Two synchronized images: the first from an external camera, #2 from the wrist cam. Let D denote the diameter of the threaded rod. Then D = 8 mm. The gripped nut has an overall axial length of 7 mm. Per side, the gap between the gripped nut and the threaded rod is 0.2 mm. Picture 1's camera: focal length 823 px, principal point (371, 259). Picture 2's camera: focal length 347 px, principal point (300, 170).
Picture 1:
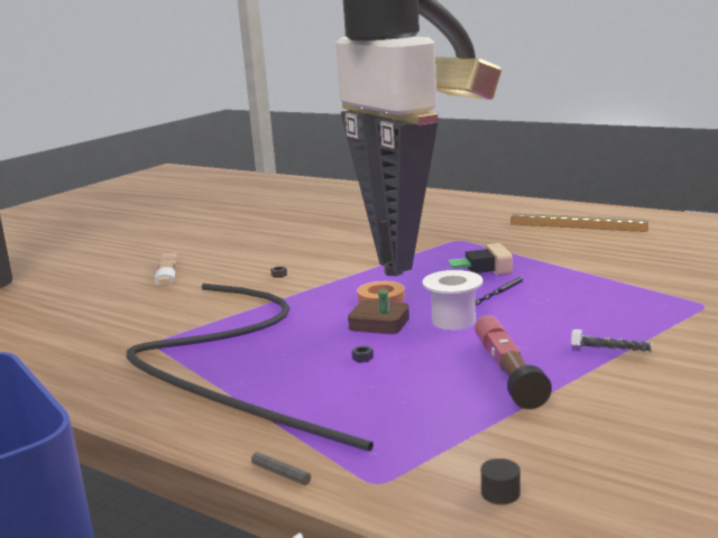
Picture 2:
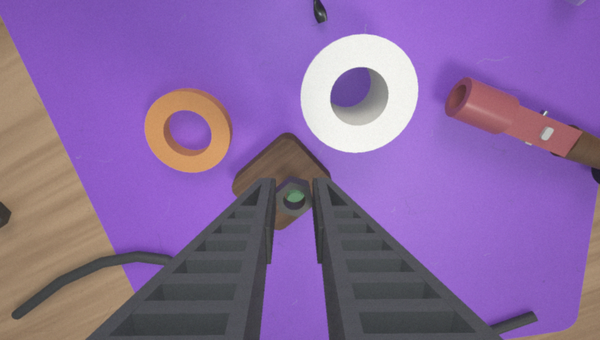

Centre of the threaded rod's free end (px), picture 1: (383, 291)
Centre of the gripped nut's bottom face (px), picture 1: (393, 273)
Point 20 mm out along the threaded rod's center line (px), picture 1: (381, 265)
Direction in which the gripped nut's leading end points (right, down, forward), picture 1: [0.03, 0.95, 0.31]
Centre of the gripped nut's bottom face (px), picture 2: (294, 192)
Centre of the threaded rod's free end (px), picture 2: (295, 200)
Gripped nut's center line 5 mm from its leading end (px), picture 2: (294, 198)
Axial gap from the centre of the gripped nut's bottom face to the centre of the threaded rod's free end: 12 mm
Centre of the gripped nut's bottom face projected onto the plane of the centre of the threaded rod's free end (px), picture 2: (294, 180)
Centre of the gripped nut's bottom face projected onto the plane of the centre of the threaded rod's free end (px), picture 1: (394, 288)
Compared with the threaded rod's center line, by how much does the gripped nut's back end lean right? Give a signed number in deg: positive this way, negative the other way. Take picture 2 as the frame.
0
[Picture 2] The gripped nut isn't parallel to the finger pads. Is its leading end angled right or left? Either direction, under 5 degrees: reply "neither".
neither
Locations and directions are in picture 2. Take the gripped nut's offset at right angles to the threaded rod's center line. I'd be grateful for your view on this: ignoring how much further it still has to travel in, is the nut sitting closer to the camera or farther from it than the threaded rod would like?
closer
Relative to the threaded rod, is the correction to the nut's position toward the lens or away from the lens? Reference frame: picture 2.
Away from the lens
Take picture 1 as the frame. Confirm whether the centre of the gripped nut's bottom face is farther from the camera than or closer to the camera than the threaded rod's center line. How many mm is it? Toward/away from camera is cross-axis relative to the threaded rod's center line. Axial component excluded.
Farther, 5 mm
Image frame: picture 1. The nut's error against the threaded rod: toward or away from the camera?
Away
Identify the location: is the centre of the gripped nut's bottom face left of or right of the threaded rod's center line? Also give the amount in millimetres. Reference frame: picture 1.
Right, 8 mm
